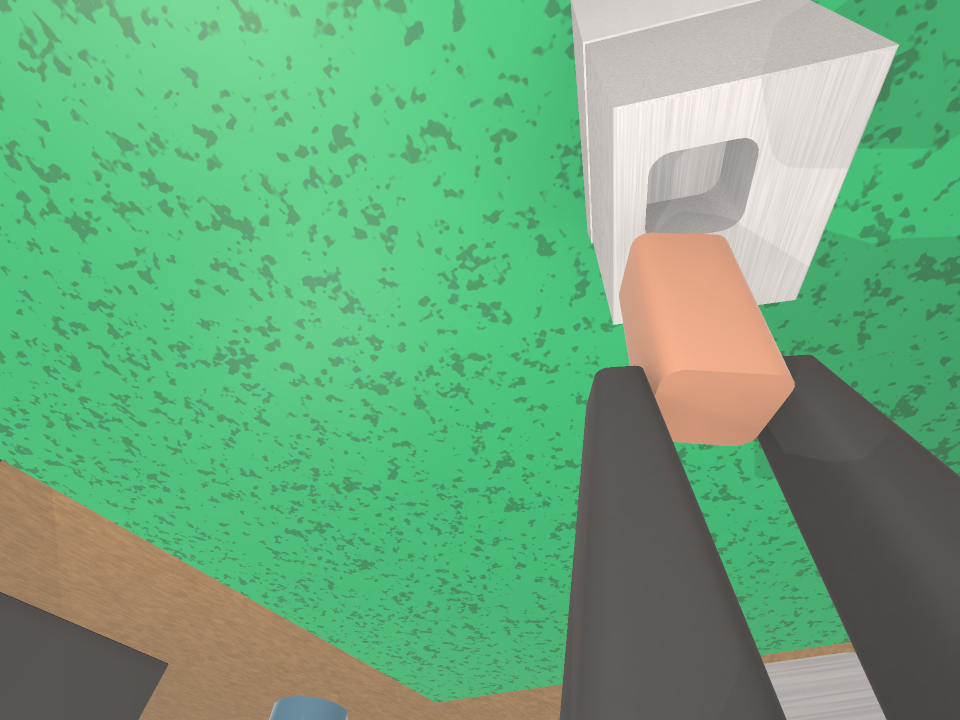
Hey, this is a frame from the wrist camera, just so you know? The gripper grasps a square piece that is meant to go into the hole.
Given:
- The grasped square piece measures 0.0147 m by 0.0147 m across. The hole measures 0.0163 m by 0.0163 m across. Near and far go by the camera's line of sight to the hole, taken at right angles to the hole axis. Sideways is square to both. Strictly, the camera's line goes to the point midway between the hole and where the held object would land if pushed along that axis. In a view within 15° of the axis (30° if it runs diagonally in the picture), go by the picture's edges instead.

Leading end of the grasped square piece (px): x=669, y=272
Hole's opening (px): x=697, y=194
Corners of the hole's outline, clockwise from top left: x=649, y=156, x=763, y=133, x=740, y=227, x=644, y=243
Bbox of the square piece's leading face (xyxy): [616, 232, 733, 308]
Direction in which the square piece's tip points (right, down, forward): [0.10, -0.74, 0.67]
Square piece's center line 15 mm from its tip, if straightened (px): x=696, y=337
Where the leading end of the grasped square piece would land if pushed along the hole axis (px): x=656, y=239
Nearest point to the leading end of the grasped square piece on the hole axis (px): x=716, y=226
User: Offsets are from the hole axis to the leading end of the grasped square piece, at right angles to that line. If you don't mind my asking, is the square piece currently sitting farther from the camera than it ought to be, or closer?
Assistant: farther
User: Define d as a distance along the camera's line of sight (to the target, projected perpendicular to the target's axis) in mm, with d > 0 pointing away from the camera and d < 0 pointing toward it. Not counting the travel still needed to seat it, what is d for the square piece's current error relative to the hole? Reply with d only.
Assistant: 4.4
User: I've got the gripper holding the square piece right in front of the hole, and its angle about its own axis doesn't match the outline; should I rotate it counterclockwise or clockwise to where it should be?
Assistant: Rotate it 11° counterclockwise.
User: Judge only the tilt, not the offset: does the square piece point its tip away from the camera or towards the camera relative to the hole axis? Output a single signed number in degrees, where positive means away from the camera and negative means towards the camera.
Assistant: 4
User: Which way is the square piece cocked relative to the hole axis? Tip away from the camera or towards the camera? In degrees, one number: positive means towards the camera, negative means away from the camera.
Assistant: -4
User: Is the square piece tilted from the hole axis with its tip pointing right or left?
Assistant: Right
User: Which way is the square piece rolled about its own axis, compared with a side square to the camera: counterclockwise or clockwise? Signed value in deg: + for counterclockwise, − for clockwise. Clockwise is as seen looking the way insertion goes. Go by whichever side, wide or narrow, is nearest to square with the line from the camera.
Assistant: -27
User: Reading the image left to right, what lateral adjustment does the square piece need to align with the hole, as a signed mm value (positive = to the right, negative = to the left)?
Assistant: +8.7 mm
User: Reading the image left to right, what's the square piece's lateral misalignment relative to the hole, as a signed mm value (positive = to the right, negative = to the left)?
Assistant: -8.7 mm
